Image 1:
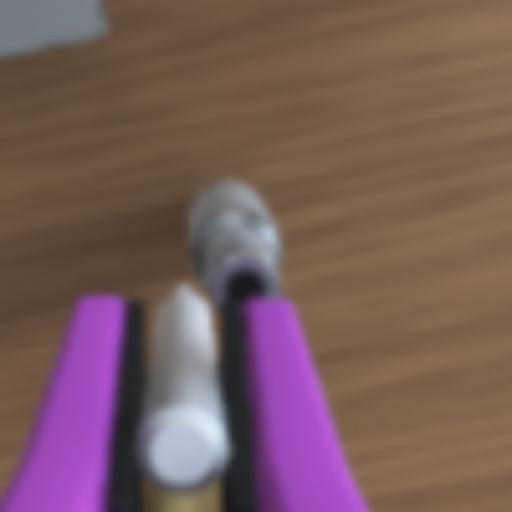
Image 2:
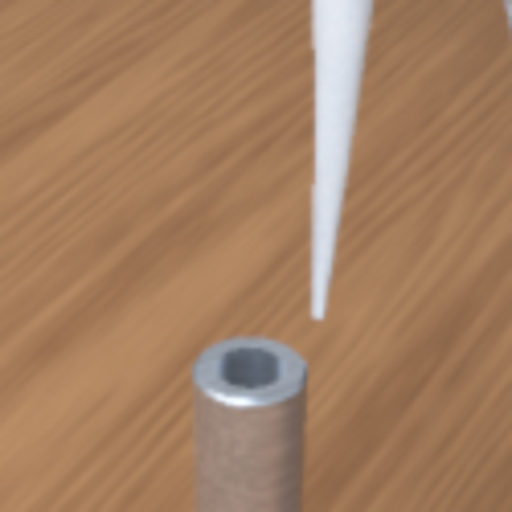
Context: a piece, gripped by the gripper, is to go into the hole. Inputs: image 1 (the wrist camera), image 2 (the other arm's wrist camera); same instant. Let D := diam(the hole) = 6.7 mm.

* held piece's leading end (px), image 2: (318, 315)
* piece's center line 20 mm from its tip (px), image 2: (333, 141)
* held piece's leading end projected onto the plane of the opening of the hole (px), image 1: (183, 284)
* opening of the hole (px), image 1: (245, 290)
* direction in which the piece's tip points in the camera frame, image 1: [0.02, -0.15, 0.99]
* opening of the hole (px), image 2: (250, 367)
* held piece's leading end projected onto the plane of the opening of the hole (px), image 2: (318, 329)
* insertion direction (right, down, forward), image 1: [0.03, -0.21, 0.98]

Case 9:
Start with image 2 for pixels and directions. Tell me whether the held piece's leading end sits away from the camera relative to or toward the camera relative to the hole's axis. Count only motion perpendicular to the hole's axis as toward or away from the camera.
away

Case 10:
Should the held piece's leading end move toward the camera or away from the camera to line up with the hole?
toward
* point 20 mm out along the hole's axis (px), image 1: (250, 313)
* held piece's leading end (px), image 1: (183, 286)

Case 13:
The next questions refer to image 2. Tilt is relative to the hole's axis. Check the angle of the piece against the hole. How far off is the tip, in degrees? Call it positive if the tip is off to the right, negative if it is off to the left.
-3°

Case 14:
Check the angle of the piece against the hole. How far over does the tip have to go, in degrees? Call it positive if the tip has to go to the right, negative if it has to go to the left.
+3°
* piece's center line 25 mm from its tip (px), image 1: (183, 305)
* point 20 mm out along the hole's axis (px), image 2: (250, 187)
